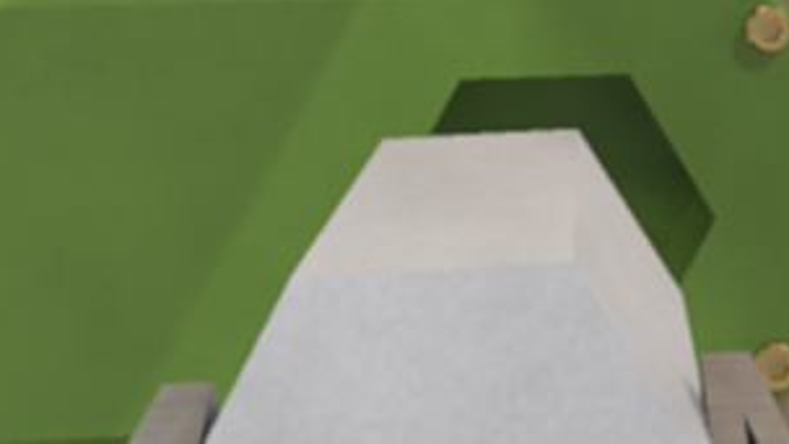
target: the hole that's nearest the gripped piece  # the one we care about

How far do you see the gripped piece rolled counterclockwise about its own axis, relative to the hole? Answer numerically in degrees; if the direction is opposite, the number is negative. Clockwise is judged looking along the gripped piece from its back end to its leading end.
1
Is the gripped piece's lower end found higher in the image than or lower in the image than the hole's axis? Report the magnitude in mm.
0.1 mm higher
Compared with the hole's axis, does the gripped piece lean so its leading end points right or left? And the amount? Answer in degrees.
3° right
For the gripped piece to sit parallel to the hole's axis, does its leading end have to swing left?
yes
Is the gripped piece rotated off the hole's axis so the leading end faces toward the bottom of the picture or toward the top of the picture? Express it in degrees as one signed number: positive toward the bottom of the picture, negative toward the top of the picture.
0
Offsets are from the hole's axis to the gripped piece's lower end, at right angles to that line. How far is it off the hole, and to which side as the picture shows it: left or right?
6.3 mm to the left
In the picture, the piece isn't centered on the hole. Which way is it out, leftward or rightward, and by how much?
Leftward, 6.3 mm
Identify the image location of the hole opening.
(547, 224)
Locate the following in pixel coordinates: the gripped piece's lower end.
(487, 304)
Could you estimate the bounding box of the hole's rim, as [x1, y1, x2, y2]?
[387, 74, 706, 377]
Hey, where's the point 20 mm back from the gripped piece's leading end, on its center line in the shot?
(473, 371)
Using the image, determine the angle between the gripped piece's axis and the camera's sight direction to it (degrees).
15
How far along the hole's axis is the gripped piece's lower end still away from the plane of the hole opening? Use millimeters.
Unclear from nearly end-on: roughly 15 to 36 mm. A look from the side would settle it.
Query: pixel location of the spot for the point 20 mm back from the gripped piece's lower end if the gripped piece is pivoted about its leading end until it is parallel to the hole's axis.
(485, 370)
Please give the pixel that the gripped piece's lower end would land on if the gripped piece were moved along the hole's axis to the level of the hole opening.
(490, 224)
